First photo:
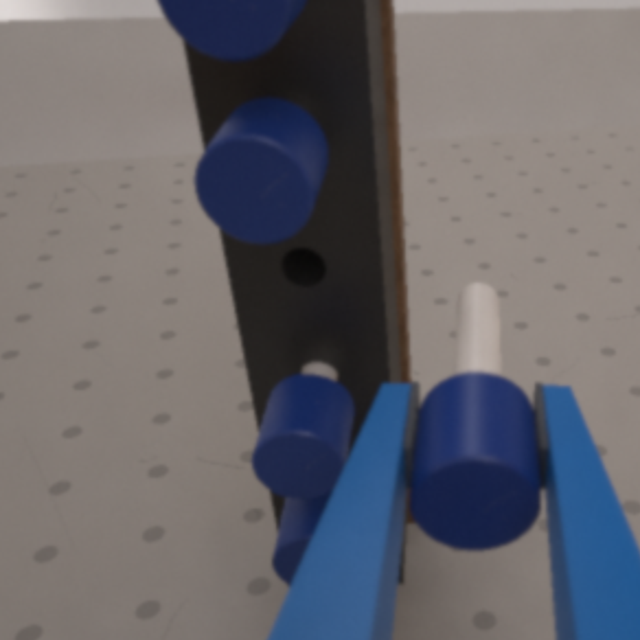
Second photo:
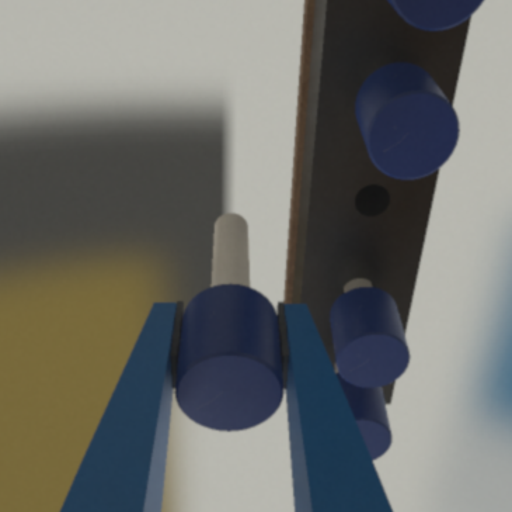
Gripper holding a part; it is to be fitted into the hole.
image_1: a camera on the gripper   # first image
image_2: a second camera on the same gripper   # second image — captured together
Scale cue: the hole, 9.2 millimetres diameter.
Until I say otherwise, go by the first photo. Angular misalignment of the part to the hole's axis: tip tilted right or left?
Right
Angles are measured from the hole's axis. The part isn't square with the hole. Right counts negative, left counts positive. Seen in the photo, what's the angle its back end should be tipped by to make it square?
-2°
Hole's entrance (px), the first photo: (303, 267)
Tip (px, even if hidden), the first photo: (478, 300)
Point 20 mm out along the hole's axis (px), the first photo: (288, 316)
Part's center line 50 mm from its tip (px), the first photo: (476, 471)
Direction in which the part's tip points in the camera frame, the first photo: [-0.04, -0.57, 0.82]
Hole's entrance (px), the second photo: (372, 200)
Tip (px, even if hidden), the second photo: (231, 227)
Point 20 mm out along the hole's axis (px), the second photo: (384, 239)
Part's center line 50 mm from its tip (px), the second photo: (229, 365)
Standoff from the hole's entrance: 15 mm
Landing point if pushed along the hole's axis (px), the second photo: (234, 198)
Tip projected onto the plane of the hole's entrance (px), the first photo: (475, 264)
